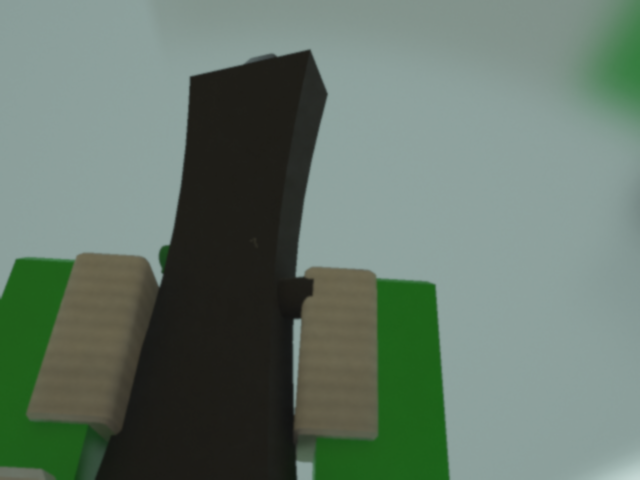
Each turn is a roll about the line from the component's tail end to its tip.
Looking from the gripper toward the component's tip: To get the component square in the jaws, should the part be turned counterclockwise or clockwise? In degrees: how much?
20° clockwise

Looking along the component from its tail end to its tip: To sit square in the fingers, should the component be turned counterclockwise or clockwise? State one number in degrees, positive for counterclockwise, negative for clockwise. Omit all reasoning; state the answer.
-20

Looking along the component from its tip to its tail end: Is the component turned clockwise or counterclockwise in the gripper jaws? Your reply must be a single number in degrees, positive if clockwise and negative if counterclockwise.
20

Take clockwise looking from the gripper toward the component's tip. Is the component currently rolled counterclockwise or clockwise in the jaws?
counterclockwise
